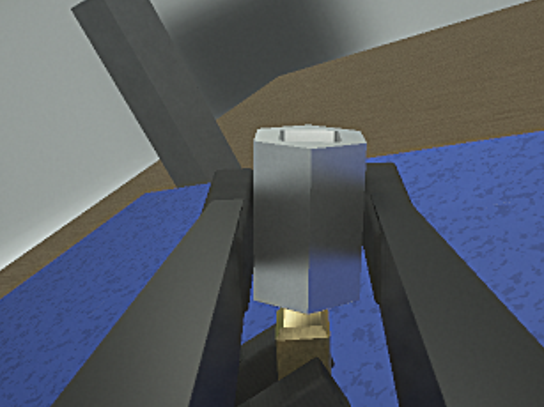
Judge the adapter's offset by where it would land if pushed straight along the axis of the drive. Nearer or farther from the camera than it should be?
nearer
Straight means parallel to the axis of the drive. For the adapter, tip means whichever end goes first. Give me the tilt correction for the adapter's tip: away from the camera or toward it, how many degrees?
Away from the camera, 6.8°
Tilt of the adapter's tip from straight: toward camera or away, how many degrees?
Toward, 6.8°
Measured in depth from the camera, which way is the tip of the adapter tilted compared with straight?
Toward the camera
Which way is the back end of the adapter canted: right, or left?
It's canted right.
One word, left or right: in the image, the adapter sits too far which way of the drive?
right
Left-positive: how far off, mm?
-1 mm
